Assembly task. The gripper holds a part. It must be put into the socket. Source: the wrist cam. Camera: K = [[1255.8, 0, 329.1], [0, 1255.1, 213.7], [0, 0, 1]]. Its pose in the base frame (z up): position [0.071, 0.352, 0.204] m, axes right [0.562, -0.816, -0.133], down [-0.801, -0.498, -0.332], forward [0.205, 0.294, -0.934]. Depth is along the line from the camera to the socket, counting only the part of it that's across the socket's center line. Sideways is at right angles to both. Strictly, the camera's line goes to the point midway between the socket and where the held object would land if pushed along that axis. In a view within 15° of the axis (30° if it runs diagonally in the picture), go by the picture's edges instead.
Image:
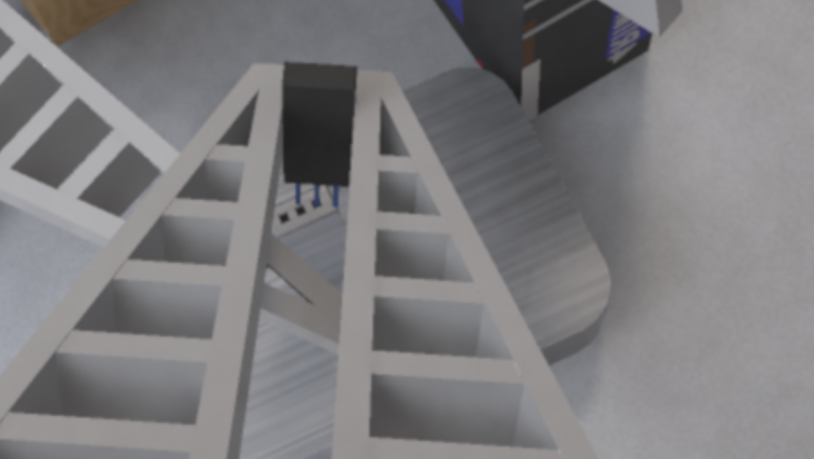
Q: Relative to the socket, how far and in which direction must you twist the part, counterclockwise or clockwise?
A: Twist it 26° counterclockwise.
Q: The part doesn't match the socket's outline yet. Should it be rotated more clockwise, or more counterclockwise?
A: It should be rotated more counterclockwise.
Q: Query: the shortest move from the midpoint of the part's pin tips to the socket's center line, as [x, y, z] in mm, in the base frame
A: [-0.1, 4.4, 0.0]
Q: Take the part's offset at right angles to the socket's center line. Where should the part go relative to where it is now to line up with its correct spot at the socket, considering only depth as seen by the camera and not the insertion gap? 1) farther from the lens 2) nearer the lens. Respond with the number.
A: 1
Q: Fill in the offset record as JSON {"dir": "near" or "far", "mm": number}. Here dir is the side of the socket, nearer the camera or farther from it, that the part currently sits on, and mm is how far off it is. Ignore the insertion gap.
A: {"dir": "near", "mm": 3.7}
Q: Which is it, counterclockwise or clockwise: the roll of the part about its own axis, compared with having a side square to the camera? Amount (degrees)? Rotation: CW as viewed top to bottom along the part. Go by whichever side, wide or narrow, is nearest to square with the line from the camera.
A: clockwise, 3°
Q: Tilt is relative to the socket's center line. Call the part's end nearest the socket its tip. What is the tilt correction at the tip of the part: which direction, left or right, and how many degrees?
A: Right, 13°
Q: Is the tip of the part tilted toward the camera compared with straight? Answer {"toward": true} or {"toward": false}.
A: {"toward": true}
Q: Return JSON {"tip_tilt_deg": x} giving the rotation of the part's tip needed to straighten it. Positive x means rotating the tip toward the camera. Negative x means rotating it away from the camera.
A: {"tip_tilt_deg": -7}
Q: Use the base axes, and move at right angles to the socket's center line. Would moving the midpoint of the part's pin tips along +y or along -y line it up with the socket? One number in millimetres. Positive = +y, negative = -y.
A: 4.4
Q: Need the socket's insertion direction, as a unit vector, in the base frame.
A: [0.00, 0.00, -1.00]
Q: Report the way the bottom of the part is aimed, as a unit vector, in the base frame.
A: [-0.25, 0.01, -0.97]
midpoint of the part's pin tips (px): (316, 203)
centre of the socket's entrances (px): (300, 210)
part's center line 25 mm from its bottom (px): (319, 92)
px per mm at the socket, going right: 7.0
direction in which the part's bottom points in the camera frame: [-0.02, 0.52, 0.86]
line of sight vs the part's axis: 32°
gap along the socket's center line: 9.2 mm
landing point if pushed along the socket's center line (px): (325, 225)
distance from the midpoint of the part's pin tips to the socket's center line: 4.4 mm
